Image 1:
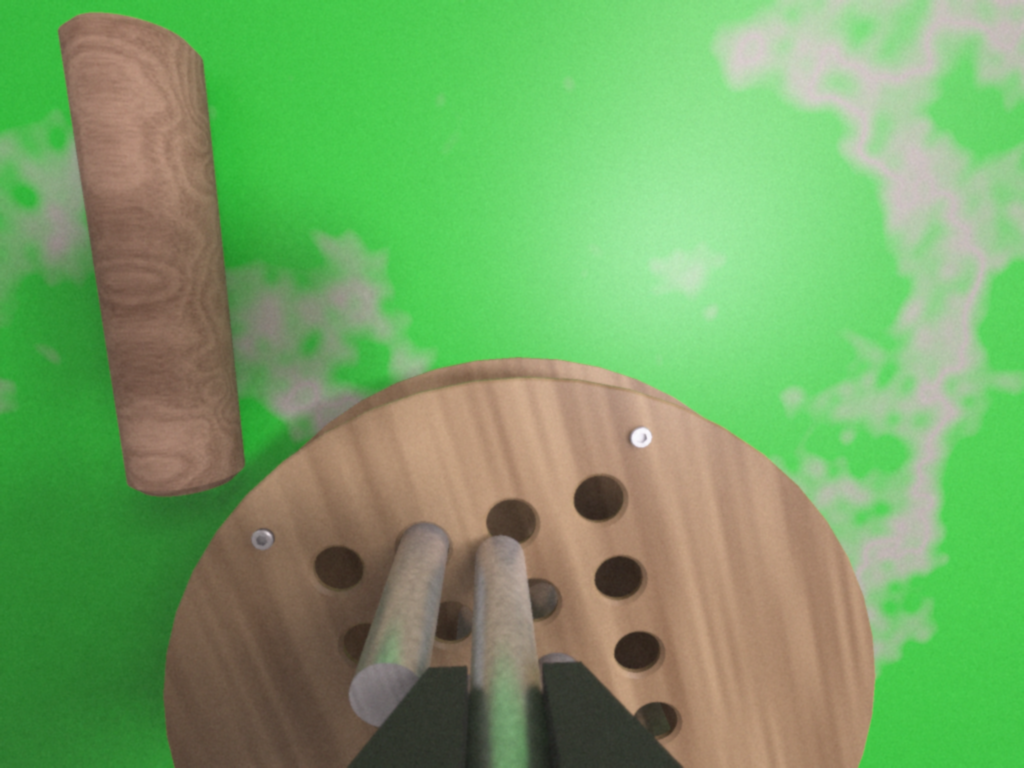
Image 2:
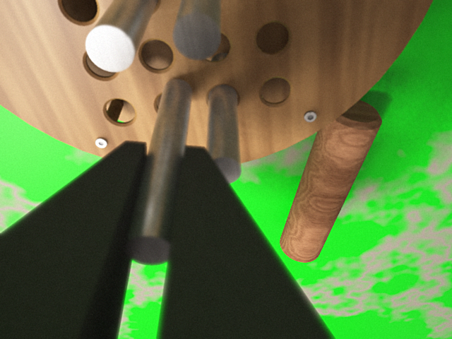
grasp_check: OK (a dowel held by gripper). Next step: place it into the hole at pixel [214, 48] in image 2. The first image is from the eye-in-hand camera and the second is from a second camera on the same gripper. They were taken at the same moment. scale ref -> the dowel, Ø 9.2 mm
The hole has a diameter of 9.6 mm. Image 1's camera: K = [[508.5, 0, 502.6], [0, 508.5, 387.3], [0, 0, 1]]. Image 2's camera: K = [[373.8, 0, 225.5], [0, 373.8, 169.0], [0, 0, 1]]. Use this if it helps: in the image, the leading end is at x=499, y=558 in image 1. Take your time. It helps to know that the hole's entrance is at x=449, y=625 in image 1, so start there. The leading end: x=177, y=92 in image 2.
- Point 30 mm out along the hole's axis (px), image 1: x=433, y=767
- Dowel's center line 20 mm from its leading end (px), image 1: x=502, y=628
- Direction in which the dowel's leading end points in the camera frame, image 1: [-0.03, -0.20, 0.98]
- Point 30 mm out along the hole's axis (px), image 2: x=212, y=100
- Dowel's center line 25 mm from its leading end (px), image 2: x=169, y=139
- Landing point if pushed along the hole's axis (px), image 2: x=178, y=90
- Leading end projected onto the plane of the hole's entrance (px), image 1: x=499, y=554
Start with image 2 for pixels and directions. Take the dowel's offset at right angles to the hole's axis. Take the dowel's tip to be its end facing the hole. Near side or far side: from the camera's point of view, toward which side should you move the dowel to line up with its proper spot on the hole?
Near side
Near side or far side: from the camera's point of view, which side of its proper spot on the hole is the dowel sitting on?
Far side
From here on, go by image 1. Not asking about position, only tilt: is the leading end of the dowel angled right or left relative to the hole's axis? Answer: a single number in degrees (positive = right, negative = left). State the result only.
0
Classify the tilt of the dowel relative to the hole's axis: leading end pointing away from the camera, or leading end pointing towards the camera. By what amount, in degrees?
0°
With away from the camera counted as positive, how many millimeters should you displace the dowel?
15.6 mm
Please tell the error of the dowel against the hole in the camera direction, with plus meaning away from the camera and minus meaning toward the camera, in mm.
-15.6 mm
